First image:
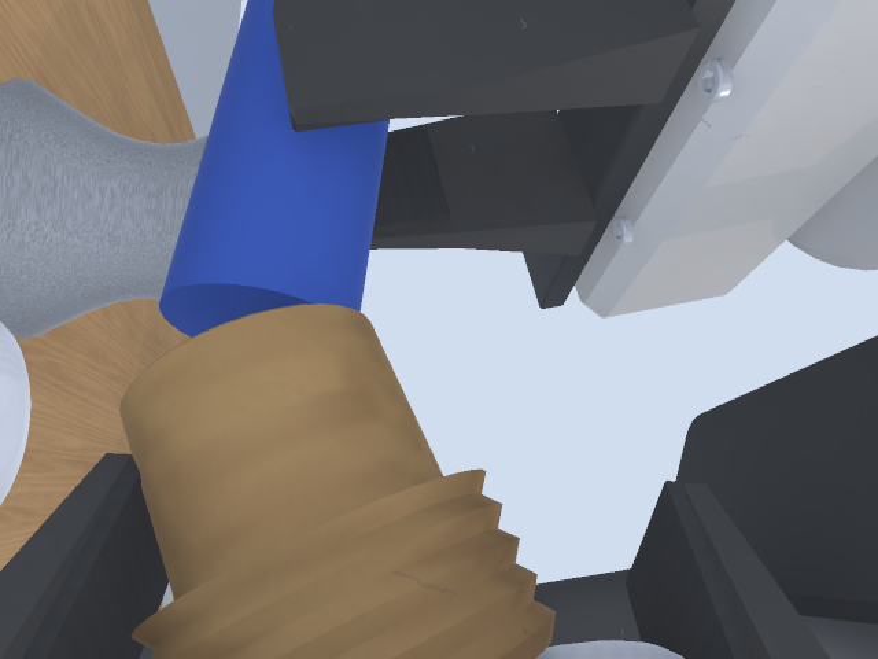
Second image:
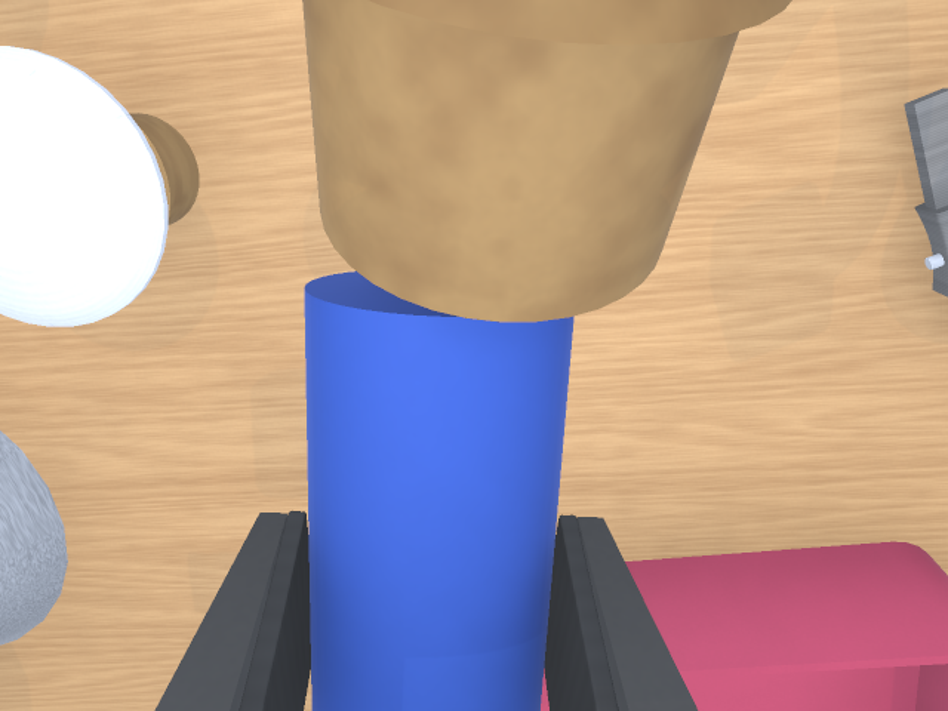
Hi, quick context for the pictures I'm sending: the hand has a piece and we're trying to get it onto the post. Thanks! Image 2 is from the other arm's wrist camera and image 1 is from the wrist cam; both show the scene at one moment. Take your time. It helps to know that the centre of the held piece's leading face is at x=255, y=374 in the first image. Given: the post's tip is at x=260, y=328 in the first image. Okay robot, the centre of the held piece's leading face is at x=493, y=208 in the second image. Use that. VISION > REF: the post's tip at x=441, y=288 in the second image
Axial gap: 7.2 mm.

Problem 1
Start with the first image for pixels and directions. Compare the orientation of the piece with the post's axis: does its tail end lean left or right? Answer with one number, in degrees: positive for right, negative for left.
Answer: 29
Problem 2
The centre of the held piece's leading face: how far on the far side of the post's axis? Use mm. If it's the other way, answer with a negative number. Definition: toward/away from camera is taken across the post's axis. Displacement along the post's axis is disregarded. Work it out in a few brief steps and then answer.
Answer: The first image: leading end at x=255, y=374, post at x=260, y=328
The second image: leading end at x=493, y=208, post at x=441, y=288
Let g be the gap along the axis, d the offset away from the first image's camera, and s the offset to the right in the first image
s ≈ 0.6 mm
In the first image it looks 5.2 mm out along the axis: 0.93 g + 0.36 d = 5.2
In the second image it looks 4.1 mm across the axis (right is positive): -0.97 d - 0.24 s = 4.1
Solving: g = 7.3 mm, d = -4.4 mm
Answer: -4.4
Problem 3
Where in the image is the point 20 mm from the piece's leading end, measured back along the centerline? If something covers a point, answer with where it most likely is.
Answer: x=320, y=542
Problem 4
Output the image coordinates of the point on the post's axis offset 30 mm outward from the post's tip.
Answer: x=202, y=589
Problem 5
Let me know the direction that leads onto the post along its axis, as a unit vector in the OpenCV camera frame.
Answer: [0.09, -0.91, 0.39]
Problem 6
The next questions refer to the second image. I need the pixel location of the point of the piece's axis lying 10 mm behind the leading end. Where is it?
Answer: x=508, y=93
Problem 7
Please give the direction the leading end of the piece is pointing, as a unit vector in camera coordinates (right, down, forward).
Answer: [-0.09, 0.69, 0.71]
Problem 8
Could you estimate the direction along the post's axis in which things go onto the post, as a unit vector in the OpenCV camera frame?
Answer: [-0.05, 0.96, 0.26]
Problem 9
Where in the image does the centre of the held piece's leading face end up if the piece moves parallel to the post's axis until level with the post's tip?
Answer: x=489, y=293
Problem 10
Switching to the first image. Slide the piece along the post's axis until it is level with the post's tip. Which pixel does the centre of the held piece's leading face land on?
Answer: x=268, y=316
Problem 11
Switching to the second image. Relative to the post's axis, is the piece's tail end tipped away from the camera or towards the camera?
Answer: towards
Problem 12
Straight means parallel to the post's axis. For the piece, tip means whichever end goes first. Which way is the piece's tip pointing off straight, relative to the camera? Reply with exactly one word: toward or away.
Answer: away
